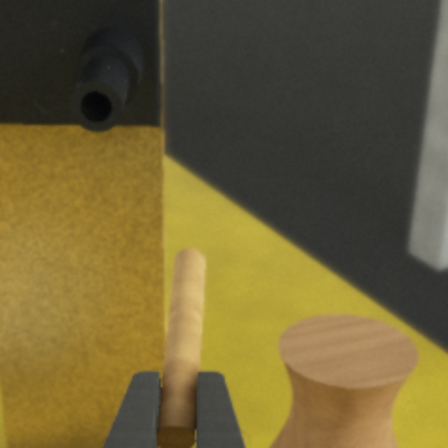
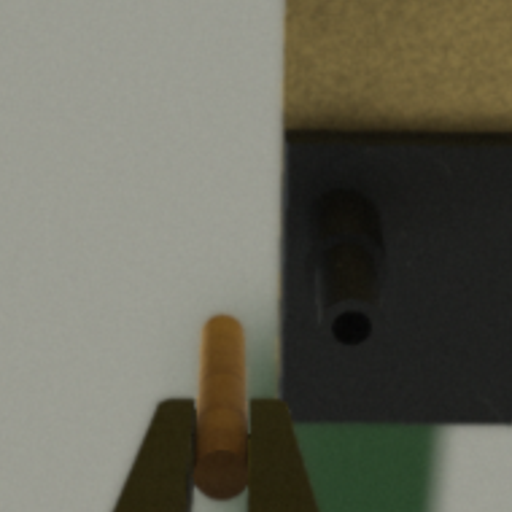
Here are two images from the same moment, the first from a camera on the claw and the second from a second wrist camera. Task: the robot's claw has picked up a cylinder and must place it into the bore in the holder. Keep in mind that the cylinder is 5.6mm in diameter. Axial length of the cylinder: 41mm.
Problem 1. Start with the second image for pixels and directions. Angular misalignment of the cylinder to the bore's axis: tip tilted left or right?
left
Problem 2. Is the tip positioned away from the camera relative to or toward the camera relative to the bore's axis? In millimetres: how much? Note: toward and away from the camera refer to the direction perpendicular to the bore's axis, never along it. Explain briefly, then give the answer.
The second image: tip at (222, 334), bore at (351, 328)
The first image: tip at (190, 261), bore at (96, 107)
Let g be the gap along the axis, d the offset away from the second image's camera, and s the offset to the right in the second image
s ≈ -18.2 mm
In the second image it looks -0.9 mm out along the axis: 0.51 g + 0.86 d + 0.07 s = -0.9
In the first image it looks 18.9 mm out along the axis: 0.32 g - 0.86 d + 0.39 s = 18.9
Solving: g = 31.8 mm, d = -18.4 mm
=> toward, 18.4 mm
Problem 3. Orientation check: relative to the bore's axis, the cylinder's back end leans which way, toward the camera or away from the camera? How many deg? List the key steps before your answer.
If it were straight, the cylinder would be seen about 31° from end-on
It's seen about 20° from end-on
Its back end leans 31 - 20 = 11° toward the camera, so its tip points away from the camera
=> toward, 11 degrees
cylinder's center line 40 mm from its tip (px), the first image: (176, 431)
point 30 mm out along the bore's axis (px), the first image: (77, 161)
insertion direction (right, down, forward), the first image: [0.00, -0.50, 0.87]
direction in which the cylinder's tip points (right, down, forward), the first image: [0.03, -0.65, 0.76]
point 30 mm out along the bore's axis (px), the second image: (363, 438)
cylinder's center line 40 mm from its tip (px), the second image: (221, 469)
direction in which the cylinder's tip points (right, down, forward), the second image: [-0.03, -0.33, 0.94]
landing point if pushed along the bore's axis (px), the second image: (229, 225)
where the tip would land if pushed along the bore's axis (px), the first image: (193, 191)
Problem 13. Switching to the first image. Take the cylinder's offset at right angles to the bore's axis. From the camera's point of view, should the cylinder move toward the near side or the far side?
Toward the near side.
